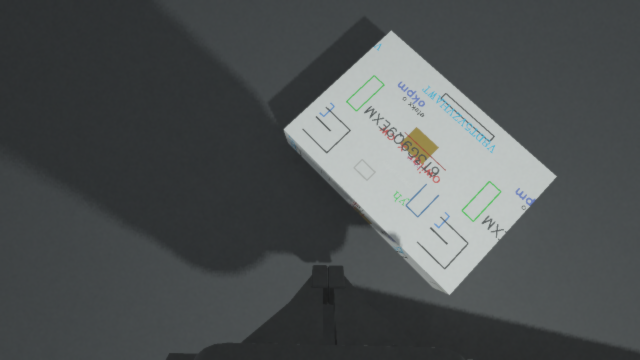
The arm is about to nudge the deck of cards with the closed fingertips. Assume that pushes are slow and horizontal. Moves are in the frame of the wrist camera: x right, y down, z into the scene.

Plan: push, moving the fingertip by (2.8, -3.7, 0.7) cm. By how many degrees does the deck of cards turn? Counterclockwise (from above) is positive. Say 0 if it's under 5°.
0
